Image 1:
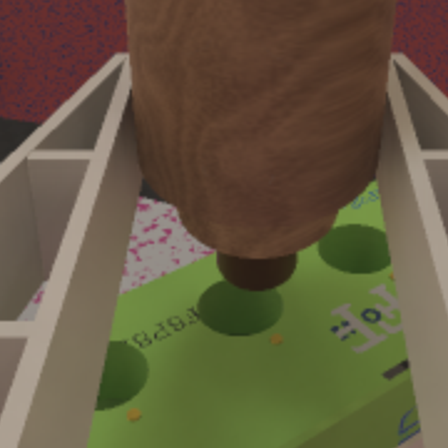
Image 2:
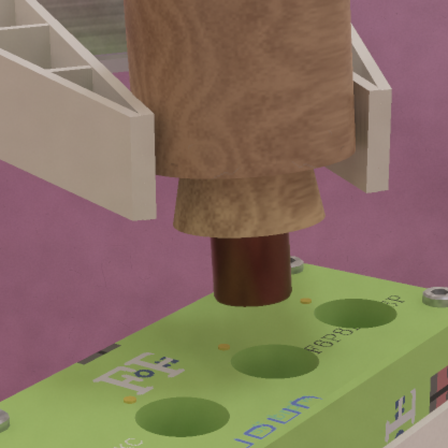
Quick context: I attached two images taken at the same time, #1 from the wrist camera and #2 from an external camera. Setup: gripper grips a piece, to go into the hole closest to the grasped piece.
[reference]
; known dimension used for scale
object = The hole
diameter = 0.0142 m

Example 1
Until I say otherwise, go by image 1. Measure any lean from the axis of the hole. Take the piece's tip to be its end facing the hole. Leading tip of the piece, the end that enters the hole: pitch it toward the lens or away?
Toward the lens

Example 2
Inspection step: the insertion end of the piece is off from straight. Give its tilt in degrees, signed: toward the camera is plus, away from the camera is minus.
-5°

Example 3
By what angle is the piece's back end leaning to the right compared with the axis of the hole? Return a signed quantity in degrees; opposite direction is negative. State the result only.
1

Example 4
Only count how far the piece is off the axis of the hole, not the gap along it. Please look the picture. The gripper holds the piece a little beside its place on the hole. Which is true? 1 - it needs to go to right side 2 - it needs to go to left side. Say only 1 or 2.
2

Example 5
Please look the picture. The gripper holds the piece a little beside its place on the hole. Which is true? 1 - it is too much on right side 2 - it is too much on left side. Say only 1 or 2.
1

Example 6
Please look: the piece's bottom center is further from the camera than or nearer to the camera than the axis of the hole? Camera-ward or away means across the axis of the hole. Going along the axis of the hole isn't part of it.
nearer

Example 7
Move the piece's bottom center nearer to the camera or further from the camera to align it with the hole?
further
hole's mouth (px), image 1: [240, 305]
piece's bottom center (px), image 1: [256, 263]
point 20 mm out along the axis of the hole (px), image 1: [238, 205]
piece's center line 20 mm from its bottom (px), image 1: [258, 162]
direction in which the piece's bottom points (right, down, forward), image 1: [-0.02, 0.82, 0.58]
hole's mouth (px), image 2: [274, 361]
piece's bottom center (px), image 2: [253, 296]
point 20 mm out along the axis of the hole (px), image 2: [274, 243]
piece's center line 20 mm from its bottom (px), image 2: [245, 173]
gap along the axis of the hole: 11 mm
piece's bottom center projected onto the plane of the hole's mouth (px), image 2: [253, 358]
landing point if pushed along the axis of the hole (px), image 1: [257, 315]

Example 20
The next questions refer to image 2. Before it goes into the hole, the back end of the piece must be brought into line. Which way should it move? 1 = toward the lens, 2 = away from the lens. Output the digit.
1

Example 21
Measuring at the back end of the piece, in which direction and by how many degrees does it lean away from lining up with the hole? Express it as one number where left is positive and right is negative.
+3°

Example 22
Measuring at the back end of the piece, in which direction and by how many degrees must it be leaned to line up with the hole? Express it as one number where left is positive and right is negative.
-3°
